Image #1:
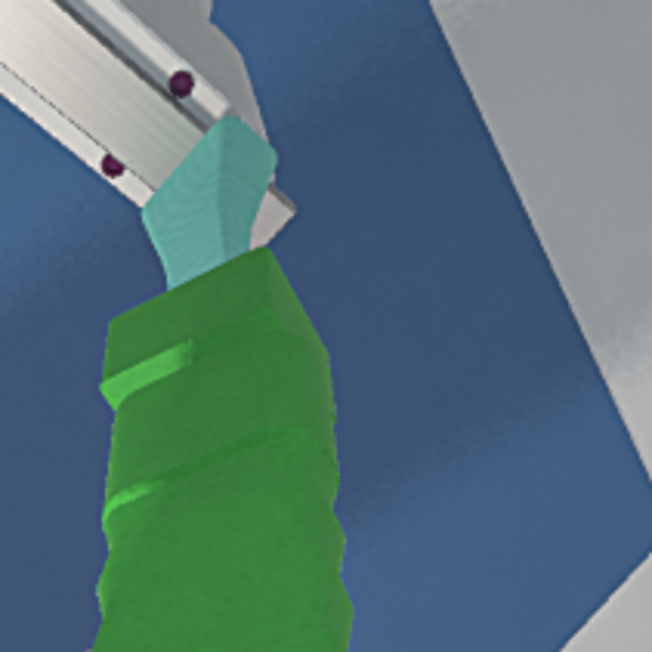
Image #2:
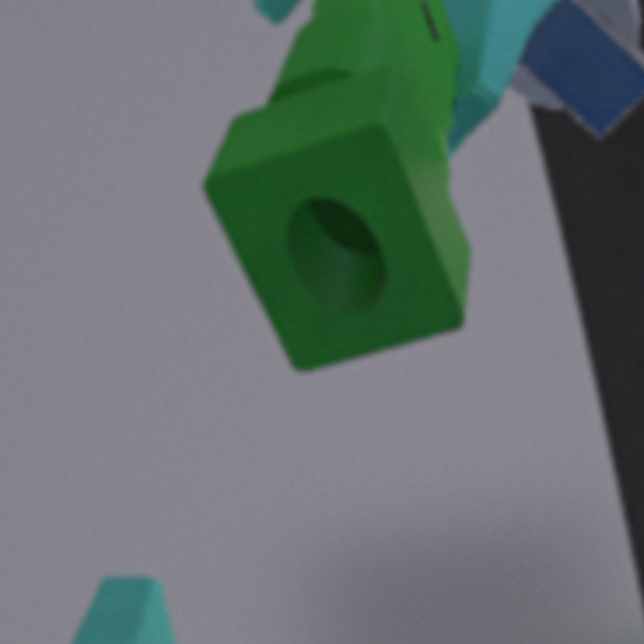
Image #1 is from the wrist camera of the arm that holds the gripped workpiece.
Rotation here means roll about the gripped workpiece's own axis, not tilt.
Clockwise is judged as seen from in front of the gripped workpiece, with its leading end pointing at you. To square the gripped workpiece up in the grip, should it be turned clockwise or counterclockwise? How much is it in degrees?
28.5° counterclockwise

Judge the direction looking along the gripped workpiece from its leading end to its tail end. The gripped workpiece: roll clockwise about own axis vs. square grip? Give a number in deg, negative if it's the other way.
28.5

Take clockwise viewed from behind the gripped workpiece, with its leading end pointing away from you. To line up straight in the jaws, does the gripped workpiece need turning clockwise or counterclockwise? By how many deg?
28.5° clockwise
